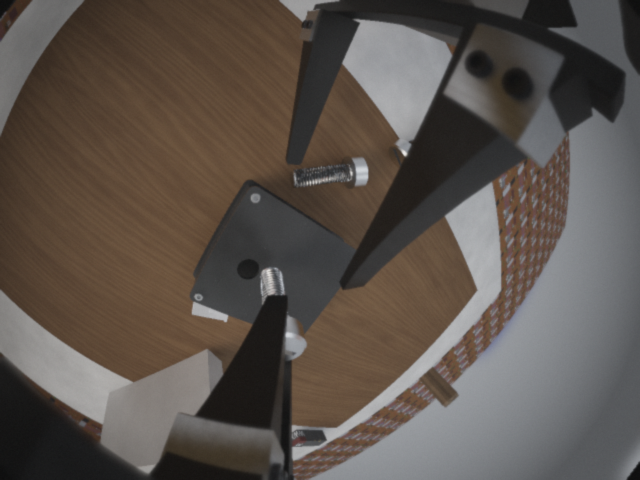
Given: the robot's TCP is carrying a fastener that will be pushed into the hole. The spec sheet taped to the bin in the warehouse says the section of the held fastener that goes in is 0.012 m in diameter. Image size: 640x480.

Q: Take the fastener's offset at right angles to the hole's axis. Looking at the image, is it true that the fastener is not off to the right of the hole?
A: No

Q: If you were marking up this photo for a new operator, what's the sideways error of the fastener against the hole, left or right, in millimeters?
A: Right, 11.6 mm

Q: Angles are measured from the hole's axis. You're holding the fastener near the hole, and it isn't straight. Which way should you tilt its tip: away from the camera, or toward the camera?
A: away

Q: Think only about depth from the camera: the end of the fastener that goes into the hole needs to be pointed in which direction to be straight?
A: Away from the camera

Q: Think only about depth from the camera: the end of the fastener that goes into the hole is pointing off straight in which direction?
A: Toward the camera

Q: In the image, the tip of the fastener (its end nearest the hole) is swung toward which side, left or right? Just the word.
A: right

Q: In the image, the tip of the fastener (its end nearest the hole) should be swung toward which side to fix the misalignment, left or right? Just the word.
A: left

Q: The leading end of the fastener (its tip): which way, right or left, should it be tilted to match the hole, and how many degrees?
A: Left, 10°
